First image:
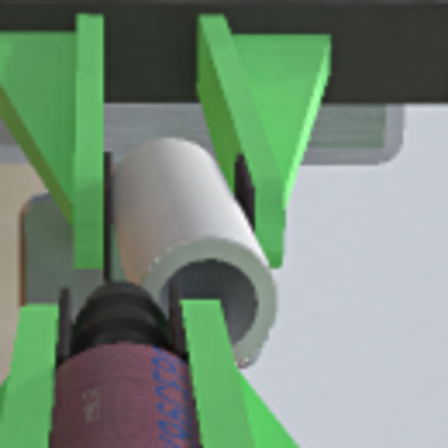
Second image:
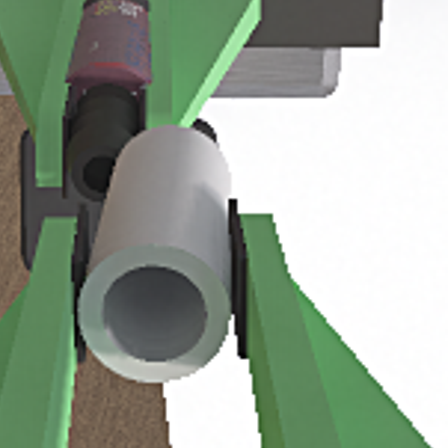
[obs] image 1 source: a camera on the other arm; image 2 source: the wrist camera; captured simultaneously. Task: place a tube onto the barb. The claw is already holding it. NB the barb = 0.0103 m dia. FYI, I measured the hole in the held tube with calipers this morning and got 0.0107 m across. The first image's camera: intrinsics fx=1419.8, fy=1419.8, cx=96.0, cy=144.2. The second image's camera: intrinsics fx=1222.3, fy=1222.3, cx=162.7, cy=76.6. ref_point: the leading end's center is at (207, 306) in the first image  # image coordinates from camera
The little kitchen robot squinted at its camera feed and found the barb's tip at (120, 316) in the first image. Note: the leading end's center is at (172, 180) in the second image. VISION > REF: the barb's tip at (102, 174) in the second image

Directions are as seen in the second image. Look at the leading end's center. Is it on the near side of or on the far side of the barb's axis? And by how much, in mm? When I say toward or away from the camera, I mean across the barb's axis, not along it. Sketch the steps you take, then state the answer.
Leading end at (172, 180), barb at (102, 174)
Gap along the axis ≈ 1.3 mm
Pushed straight on, it lands at (172, 176)
Its miss has a component of 1.4 px to the far side
Scale that way ≈ 7.16 px/mm
Offset = 1.4 / 7.16 = 0.2 mm
Answer: 0.2 mm to the far side
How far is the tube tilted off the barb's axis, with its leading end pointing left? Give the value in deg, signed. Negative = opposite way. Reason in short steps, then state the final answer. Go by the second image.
Leading end at (172, 180)
30 mm back along its center line: (158, 280)
If it were straight, that would be at (177, 281)
The difference has a component of 19.1 px left
At about 9.37 px/mm, that's 19.1 / 9.37 = 2.0 mm
Its rear end leans asin(2.0 / 30) = 4° that way, so its leading end points right
Answer: -4
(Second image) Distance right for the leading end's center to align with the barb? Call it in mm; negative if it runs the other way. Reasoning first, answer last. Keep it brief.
Leading end at (172, 180), barb at (102, 174)
Gap along the axis ≈ 1.3 mm
Pushed straight on, it lands at (172, 176)
Its miss has a component of 70.1 px right
Scale that way ≈ 7.63 px/mm
Offset = 70.1 / 7.63 = 9.2 mm
Answer: -9.2
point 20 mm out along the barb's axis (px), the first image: (118, 249)
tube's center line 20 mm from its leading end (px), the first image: (183, 241)
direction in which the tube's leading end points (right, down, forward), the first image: [0.07, 0.28, -0.96]
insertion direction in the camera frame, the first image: [0.00, 0.28, -0.96]
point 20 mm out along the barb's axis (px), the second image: (95, 235)
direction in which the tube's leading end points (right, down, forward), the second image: [0.06, -0.28, 0.96]
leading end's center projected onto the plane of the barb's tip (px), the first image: (208, 311)
